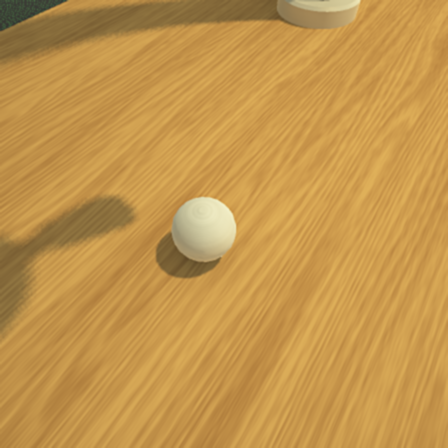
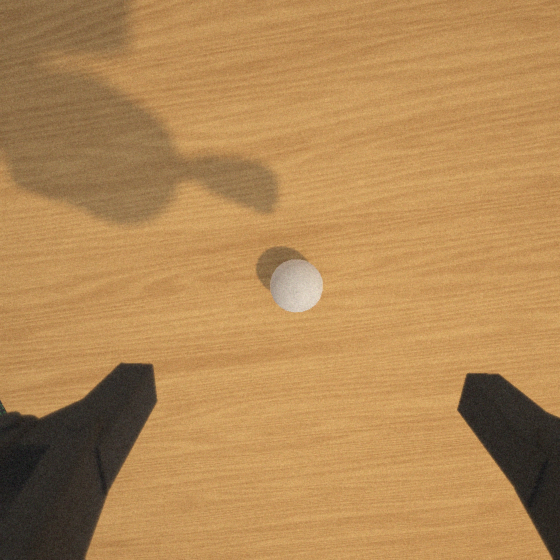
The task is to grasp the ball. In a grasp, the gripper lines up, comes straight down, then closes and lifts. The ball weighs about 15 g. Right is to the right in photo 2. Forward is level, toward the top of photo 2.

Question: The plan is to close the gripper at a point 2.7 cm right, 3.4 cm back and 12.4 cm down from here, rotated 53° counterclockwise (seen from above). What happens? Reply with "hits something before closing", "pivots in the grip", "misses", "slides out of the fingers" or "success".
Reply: misses
